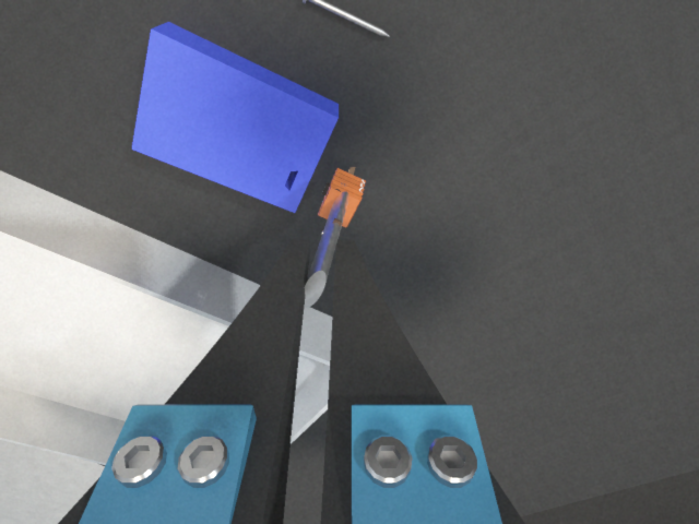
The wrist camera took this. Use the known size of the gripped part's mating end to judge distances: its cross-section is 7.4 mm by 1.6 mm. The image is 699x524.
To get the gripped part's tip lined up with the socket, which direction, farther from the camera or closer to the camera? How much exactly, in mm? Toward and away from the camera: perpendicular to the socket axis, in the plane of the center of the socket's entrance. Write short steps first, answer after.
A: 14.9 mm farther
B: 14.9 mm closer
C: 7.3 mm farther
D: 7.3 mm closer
Tip at (349, 174), socket at (290, 179)
Gap along the axis ≈ 5.4 mm
Pushed straight in, it lands at (349, 168)
Its miss has a component of 18.8 px closer to the camera
Scale that way ≈ 2.58 px/mm
Offset = 18.8 / 2.58 = 7.3 mm
Answer: C
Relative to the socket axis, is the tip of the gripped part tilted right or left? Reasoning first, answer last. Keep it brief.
Tip at (349, 174)
50 mm back along its center line: (322, 259)
If it were straight, that would be at (352, 264)
The difference has a component of 29.5 px left
At about 4.07 px/mm, that's 29.5 / 4.07 = 7.2 mm
Its rear end leans asin(7.2 / 50) = 8° that way, so its tip points right
Answer: right
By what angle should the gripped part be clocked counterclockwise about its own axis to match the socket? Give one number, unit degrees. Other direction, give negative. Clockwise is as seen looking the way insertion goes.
-3
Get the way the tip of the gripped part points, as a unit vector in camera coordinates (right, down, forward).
[0.13, -0.59, 0.80]
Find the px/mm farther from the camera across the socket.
2.5
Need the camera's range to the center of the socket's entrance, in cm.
15.1 cm
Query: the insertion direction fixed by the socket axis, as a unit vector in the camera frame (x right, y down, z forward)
[-0.01, -0.61, 0.79]
